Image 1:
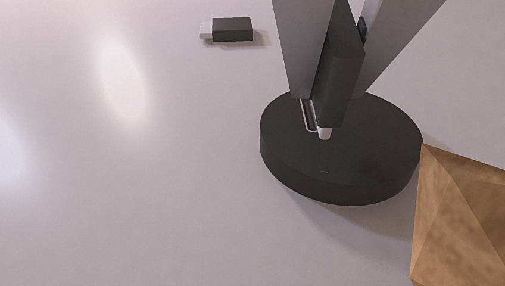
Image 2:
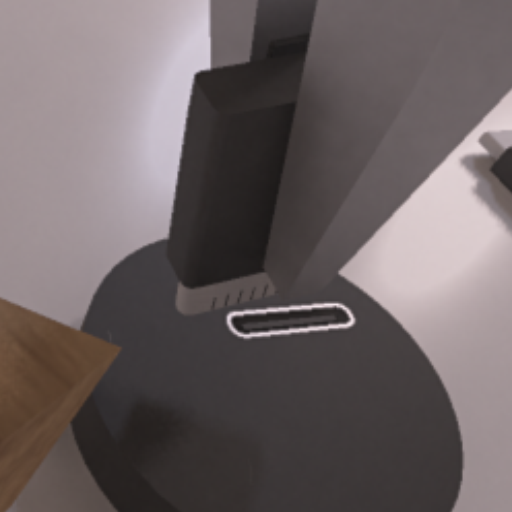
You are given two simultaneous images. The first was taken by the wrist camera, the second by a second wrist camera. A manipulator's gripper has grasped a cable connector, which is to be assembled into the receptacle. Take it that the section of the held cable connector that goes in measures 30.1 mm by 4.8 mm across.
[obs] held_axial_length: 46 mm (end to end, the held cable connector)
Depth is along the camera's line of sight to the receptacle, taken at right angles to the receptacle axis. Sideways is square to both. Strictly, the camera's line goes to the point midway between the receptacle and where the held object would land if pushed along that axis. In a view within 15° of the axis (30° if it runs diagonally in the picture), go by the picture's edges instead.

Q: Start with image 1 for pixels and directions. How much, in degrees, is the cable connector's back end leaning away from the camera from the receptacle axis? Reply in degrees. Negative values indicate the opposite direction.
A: -14

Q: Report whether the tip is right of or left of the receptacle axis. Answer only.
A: right

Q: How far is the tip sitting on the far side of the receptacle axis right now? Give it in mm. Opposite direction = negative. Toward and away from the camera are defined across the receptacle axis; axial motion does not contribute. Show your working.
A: Image 1: tip at (320, 113), receptacle at (309, 113)
Image 2: tip at (250, 290), receptacle at (292, 319)
Let g be the gap along the axis, d the offset away from image 1's camera, and s the offset to the right in image 1
s ≈ 5.4 mm
In image 1 it looks 0.5 mm out along the axis: 0.82 g + 0.57 d - 0.01 s = 0.5
In image 2 it looks -9.4 mm across the axis (right is positive): 0.77 d + 0.64 s = -9.4
Solving: g = 12.3 mm, d = -16.7 mm
Answer: -16.7
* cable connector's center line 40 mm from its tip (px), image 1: (337, 39)
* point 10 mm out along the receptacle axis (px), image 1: (311, 97)
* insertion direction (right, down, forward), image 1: [0.00, 0.76, 0.65]
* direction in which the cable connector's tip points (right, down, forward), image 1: [0.03, 0.57, 0.82]
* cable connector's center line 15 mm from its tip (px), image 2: (268, 233)
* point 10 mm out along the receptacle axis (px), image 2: (315, 287)
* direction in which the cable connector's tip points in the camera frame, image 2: [-0.02, 0.58, 0.81]
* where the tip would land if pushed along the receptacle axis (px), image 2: (224, 331)
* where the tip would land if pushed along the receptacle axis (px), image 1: (316, 134)

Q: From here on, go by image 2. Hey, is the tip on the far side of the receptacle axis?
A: no

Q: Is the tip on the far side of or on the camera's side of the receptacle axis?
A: camera's side

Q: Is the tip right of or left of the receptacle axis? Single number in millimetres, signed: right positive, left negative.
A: -10.0

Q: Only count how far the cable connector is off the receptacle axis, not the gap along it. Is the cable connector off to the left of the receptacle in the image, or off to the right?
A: It's off to the left.

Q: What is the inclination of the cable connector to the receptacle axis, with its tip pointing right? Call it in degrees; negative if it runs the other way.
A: 10

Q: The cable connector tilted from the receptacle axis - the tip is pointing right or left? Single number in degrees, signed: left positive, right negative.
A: -10

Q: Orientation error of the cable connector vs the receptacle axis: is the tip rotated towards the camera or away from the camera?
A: away

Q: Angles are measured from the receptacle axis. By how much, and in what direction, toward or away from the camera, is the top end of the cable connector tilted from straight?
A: 10° toward the camera
